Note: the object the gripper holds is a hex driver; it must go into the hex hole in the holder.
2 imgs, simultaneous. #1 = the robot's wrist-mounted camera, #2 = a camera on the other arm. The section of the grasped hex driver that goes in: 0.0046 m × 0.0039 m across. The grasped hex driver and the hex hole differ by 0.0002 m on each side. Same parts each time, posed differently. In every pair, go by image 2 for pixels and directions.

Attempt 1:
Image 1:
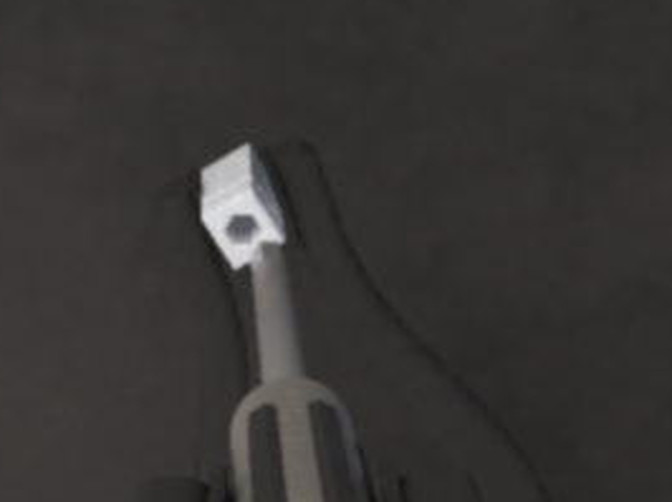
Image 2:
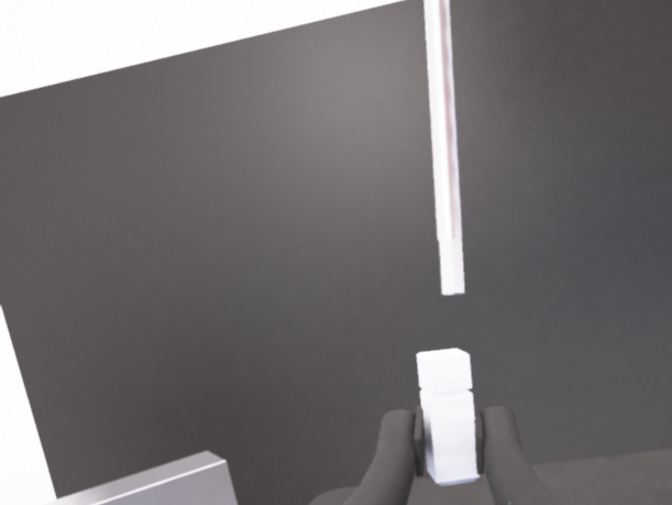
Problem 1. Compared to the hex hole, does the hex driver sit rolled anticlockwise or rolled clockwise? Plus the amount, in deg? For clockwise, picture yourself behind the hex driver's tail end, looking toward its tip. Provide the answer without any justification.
Clockwise, 5°
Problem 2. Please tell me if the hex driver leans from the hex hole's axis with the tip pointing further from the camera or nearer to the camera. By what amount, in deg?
Nearer, 5°
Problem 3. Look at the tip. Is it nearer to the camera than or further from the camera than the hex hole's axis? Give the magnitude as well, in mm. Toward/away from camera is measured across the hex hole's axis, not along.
Nearer, 0.8 mm
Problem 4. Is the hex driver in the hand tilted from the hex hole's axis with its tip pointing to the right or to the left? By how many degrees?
Left, 2°
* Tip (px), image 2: (453, 294)

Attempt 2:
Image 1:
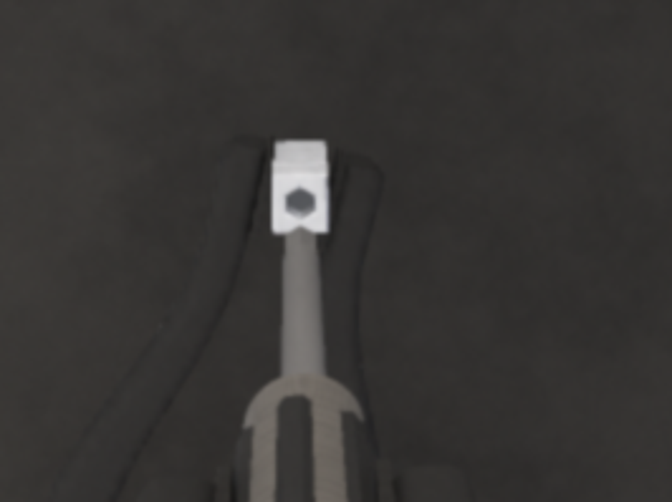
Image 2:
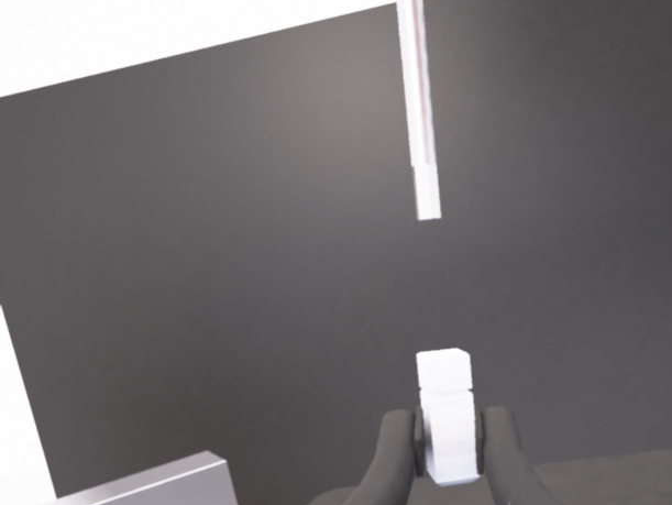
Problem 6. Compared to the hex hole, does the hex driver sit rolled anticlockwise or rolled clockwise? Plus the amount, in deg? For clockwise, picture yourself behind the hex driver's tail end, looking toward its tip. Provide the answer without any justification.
Anticlockwise, 1°
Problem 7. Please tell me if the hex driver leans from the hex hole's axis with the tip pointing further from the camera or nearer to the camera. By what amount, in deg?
0°
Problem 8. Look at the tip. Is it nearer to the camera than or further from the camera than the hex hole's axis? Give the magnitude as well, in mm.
Further, 1.2 mm
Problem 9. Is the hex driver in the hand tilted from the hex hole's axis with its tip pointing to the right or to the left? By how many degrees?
0°
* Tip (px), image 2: (429, 220)
